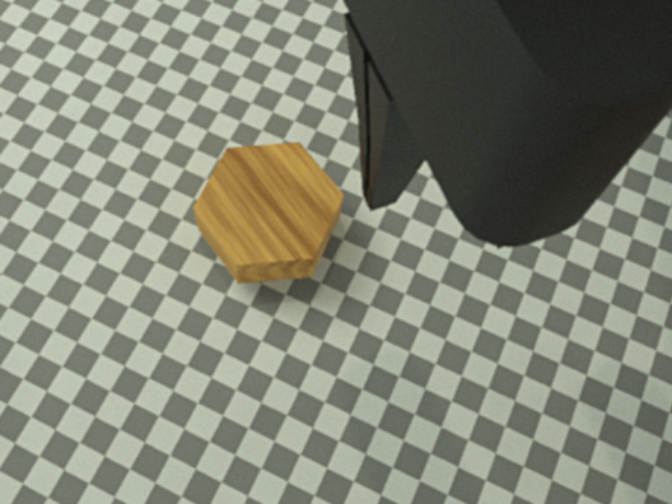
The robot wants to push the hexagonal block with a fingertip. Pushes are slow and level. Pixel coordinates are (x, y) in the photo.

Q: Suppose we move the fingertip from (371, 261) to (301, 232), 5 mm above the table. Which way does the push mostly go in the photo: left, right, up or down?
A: left

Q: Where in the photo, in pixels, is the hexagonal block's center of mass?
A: (268, 212)

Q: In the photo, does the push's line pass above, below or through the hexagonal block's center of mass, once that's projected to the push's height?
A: Through it

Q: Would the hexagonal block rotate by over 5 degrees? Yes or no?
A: No
